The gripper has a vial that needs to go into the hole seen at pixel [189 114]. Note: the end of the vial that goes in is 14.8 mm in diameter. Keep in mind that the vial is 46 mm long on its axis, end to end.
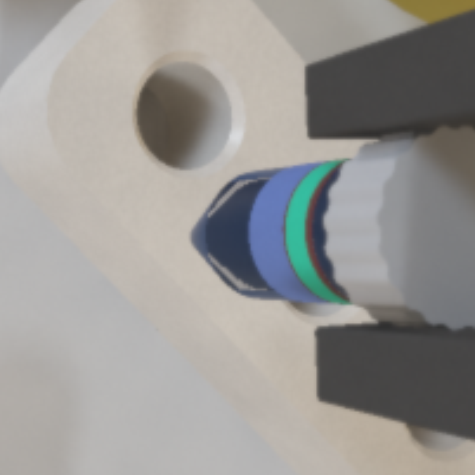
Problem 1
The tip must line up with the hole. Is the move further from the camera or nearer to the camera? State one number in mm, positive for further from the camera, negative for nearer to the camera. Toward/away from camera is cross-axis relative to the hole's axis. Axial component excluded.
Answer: 10

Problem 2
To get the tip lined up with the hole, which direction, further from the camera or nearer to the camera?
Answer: Further

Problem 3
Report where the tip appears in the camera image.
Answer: [203, 237]

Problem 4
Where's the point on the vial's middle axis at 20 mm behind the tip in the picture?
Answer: [295, 233]

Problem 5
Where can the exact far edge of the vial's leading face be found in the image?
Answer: [215, 235]

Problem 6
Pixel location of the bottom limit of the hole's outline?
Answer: [196, 169]

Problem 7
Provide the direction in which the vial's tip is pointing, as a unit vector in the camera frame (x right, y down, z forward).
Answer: [-0.37, 0.02, 0.93]

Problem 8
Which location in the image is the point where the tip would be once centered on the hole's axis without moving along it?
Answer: [253, 100]

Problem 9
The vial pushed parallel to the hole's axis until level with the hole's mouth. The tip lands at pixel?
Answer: [142, 239]
